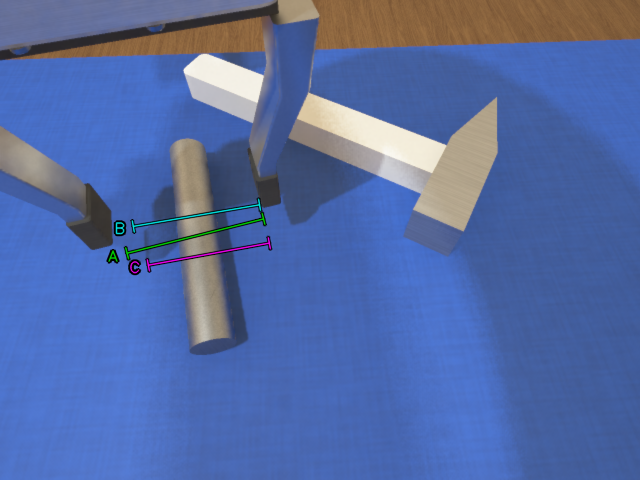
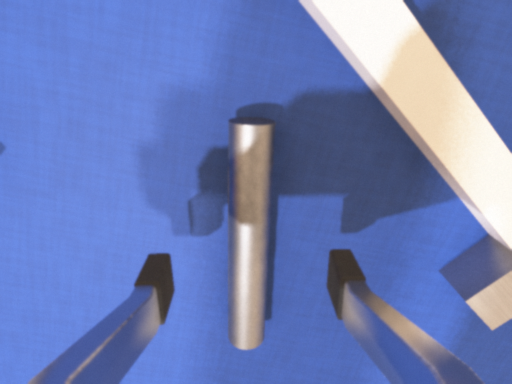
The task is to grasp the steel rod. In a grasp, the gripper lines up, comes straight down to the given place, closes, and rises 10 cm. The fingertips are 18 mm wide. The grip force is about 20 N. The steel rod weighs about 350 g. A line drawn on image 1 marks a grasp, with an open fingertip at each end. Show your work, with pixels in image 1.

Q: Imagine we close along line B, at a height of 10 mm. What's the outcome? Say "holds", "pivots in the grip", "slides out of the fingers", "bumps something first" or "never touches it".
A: Open fingertips: (133, 226) and (259, 204)
Way in: clear.
The fingers overlap it by 11 mm from their tips.
Width at the pads: 21 mm
Once gripped, the pads press on it head-on.
Weight: about 350 g
Center of mass: (198, 235), 14 mm horizontally from the middle of where it's gripped
The pads can hold that.
Answer: holds
